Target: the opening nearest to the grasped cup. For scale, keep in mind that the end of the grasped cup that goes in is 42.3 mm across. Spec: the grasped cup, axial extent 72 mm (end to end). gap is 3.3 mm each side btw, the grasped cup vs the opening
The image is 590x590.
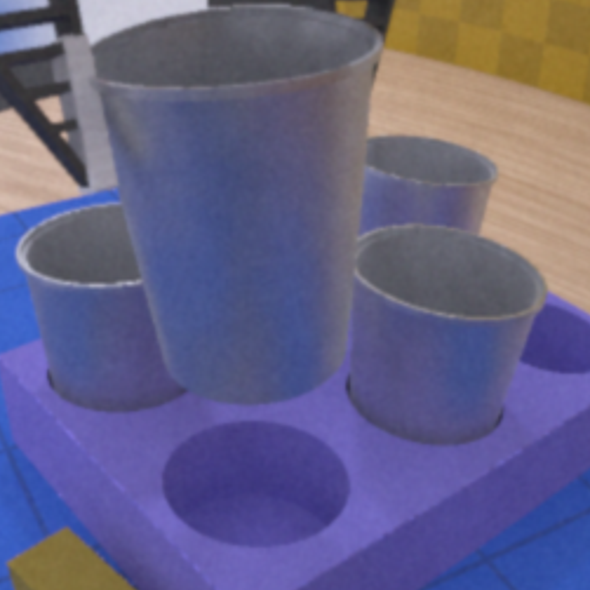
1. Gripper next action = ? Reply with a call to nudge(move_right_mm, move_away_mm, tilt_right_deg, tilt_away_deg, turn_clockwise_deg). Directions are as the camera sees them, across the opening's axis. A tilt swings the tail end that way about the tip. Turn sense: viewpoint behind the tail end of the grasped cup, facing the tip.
nudge(1.7, -2.1, 5, 5, 0)
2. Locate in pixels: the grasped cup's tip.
(254, 344)
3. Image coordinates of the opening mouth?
(256, 478)
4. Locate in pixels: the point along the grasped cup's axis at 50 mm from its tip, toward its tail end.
(237, 144)
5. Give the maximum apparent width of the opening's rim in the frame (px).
188 px
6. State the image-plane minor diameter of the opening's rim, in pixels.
126 px
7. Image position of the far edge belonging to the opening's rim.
(258, 420)
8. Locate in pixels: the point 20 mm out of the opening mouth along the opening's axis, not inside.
(258, 417)
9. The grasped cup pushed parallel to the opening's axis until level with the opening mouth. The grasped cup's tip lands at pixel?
(250, 473)
